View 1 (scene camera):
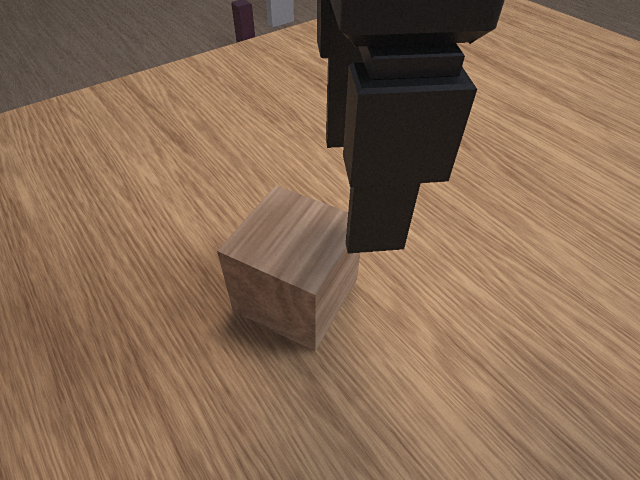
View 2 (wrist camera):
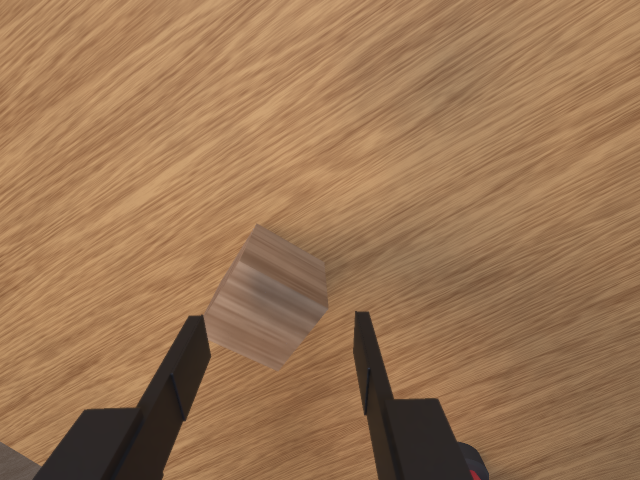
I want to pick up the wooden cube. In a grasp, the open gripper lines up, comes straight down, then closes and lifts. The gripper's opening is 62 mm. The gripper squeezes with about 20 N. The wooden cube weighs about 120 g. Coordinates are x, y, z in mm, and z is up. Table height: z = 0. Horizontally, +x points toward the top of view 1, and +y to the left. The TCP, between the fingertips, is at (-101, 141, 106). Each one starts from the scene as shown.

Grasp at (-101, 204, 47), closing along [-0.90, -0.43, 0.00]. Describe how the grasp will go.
It slips out as the fingers close.

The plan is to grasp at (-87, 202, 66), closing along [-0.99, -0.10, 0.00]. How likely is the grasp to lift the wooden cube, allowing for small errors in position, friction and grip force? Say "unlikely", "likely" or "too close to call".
unlikely
